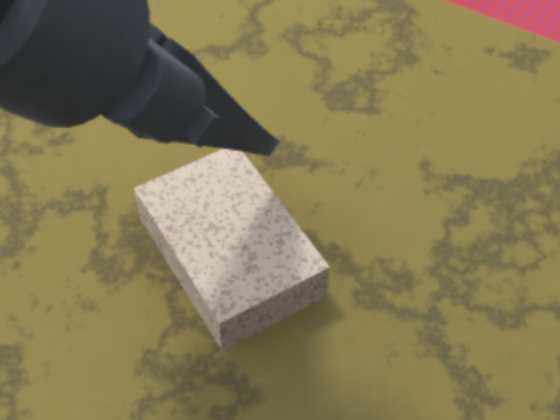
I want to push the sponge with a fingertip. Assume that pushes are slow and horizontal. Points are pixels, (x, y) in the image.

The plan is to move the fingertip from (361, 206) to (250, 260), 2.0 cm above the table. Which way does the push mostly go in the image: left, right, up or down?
left

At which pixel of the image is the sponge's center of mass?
(229, 241)

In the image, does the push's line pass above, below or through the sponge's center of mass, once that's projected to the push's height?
Below it

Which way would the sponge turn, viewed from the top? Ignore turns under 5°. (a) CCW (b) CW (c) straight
b
